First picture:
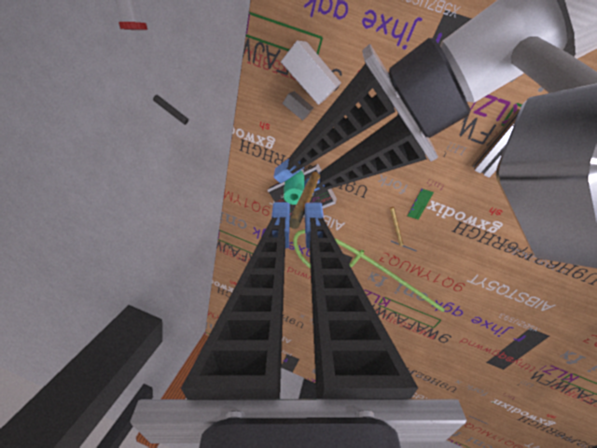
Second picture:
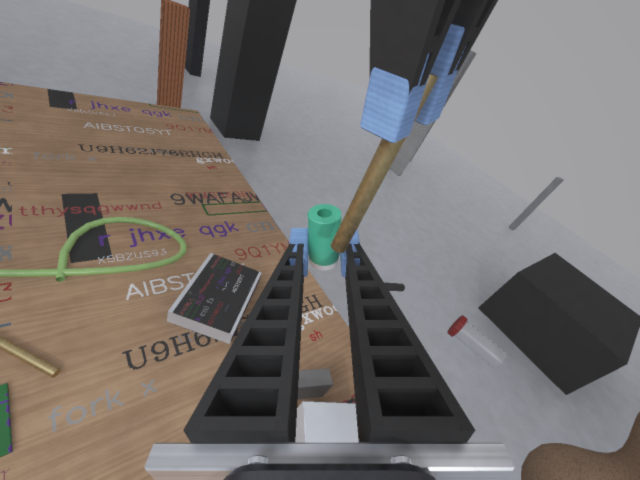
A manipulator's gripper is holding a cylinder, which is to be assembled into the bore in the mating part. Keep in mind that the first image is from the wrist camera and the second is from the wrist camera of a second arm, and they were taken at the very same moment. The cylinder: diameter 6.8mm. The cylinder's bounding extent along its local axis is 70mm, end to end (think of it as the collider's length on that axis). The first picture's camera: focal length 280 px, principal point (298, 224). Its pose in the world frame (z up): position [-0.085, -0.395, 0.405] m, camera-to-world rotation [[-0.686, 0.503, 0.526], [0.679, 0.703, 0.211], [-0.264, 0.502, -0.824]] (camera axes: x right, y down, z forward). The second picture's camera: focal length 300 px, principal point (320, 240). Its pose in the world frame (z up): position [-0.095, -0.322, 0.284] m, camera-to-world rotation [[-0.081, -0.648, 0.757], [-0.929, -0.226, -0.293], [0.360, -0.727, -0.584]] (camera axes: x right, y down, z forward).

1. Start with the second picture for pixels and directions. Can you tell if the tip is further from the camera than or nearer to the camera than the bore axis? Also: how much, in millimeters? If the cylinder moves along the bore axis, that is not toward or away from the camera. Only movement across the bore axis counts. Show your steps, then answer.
The second picture: tip at (338, 247), bore at (324, 213)
The first picture: tip at (315, 175), bore at (294, 196)
Let g be the gap along the axis, d the offset away from the second picture's camera, and s the offset to the right in the second picture
s ≈ 6.6 mm
In the second picture it looks -14.4 mm out along the axis: 0.82 g + 0.58 d - 0.02 s = -14.4
In the first picture it looks 15.7 mm across the axis (right is positive): -0.76 d - 0.65 s = 15.7
Solving: g = 1.2 mm, d = -26.3 mm
So: 26.3 mm nearer

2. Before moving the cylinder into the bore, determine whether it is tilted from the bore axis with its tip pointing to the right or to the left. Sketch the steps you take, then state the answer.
Tip at (338, 247)
30 mm back along its center line: (368, 188)
If it were straight, that would be at (341, 184)
The difference has a component of 27.0 px to the right
At about 2.79 px/mm, that's 27.0 / 2.79 = 9.7 mm
Its tail end leans asin(9.7 / 30) = 19° that way, so its tip points to the left
So: left
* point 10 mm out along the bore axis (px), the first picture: (293, 205)
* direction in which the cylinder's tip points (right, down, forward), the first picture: [0.22, -0.52, 0.83]
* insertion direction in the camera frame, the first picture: [0.00, -0.72, 0.69]
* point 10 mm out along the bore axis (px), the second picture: (324, 195)
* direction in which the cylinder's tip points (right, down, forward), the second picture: [-0.32, 0.72, 0.61]
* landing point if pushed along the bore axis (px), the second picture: (338, 249)
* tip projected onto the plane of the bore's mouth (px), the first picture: (315, 174)

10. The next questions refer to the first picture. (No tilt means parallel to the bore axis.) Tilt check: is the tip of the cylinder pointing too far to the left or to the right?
right
